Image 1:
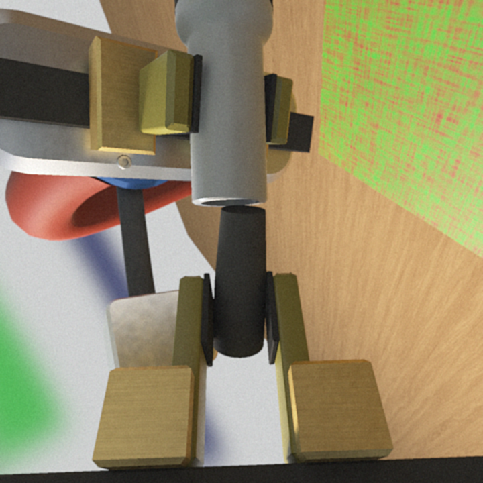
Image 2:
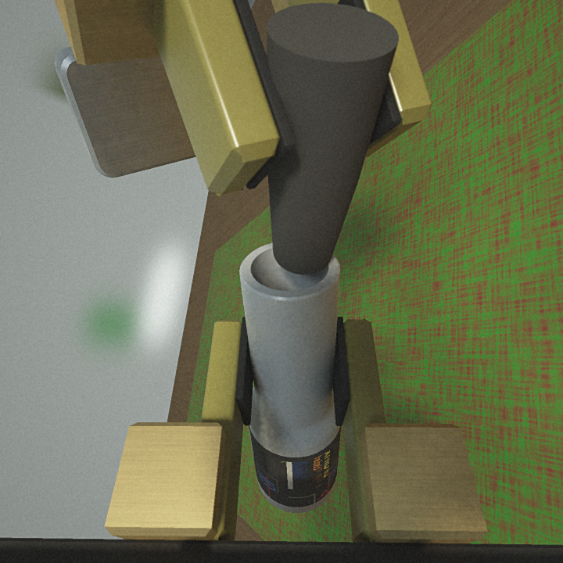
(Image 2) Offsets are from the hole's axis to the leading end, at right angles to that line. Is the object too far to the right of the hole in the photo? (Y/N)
Y

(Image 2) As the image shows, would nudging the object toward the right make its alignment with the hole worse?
Yes

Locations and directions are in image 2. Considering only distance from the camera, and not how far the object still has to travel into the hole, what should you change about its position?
Move it closer to the camera

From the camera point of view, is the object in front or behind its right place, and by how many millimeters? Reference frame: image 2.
Behind, 2 mm

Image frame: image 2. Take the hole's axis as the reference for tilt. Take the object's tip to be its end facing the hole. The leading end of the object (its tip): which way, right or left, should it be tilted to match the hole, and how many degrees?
Right, 5°

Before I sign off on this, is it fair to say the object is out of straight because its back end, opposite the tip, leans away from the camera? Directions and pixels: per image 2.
No
